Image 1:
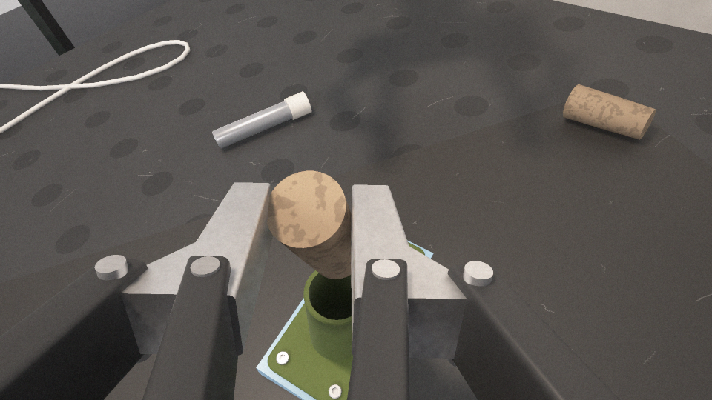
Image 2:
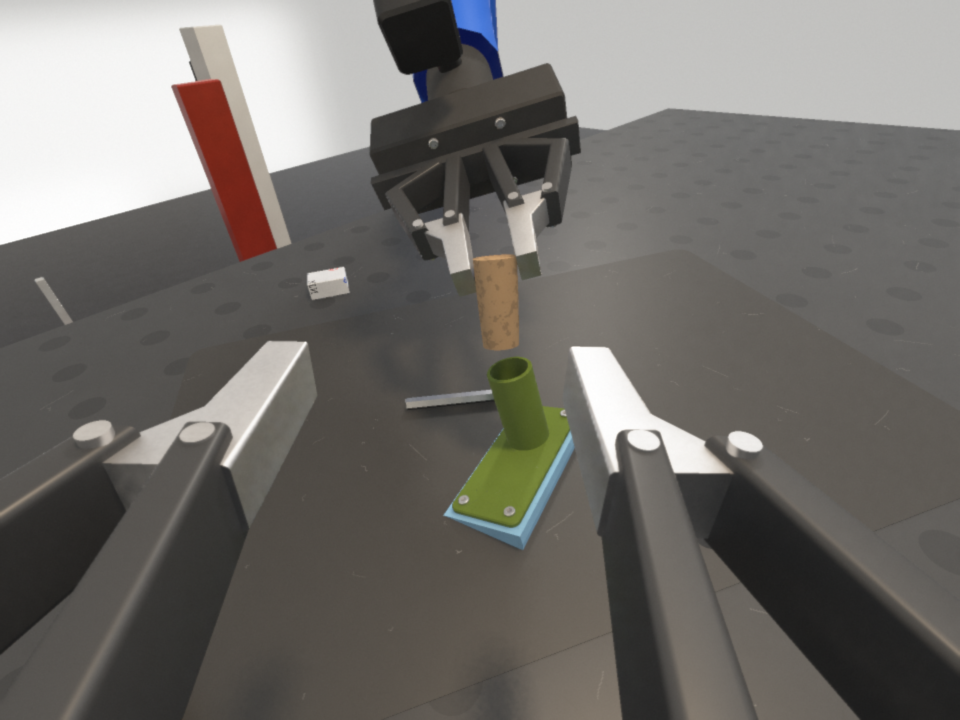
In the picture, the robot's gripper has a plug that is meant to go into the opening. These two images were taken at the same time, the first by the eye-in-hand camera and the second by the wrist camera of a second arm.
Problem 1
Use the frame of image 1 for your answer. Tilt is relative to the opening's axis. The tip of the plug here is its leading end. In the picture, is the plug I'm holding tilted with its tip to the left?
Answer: No
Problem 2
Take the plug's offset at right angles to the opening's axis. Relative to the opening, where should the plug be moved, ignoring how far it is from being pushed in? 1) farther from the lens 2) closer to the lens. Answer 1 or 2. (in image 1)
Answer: 2
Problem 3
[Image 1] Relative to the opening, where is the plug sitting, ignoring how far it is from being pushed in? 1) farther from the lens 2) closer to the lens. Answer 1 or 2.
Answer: 1
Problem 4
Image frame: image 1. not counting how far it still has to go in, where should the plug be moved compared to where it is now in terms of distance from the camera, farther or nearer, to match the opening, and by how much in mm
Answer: nearer, 5.7 mm
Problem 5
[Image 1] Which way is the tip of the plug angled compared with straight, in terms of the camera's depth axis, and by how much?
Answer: Away from the camera, 12.1°
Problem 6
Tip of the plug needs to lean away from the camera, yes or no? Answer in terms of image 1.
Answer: No
